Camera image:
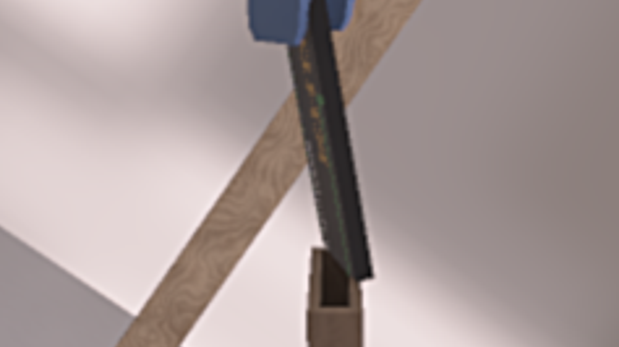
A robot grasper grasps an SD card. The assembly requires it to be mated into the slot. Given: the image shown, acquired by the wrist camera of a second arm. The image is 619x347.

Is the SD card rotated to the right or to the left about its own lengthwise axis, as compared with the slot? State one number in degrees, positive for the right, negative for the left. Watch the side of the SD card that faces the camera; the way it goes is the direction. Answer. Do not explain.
9.1

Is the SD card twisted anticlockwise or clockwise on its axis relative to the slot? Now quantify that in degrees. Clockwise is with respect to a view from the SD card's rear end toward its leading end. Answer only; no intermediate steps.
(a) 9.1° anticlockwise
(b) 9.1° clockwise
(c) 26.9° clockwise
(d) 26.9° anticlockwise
a
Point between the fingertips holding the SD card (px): (302, 35)
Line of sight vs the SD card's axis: 78.0°
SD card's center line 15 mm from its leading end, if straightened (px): (347, 127)

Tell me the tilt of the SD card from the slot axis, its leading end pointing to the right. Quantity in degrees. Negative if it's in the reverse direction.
10.2

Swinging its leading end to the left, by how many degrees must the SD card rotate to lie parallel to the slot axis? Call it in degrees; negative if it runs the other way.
10.2

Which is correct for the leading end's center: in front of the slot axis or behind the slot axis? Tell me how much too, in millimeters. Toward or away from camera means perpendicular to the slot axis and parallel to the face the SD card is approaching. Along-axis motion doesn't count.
2 mm behind

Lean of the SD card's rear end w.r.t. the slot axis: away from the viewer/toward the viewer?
Away

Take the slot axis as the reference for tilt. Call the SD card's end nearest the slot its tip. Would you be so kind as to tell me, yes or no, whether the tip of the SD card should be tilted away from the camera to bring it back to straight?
Yes
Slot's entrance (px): (335, 276)
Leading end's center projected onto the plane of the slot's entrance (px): (346, 272)
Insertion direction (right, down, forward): [0.00, 0.96, 0.30]
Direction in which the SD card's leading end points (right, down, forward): [0.18, 0.95, 0.25]
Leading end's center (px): (346, 260)
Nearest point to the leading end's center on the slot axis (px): (335, 264)
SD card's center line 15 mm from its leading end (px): (323, 129)
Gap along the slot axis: 1 mm
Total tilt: 10.4°
